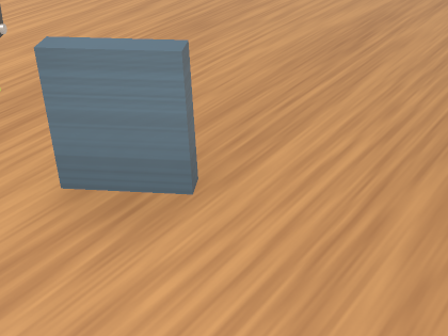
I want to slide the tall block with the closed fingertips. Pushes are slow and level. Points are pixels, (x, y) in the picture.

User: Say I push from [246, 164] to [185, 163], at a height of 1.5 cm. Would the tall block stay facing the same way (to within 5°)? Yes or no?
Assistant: Yes
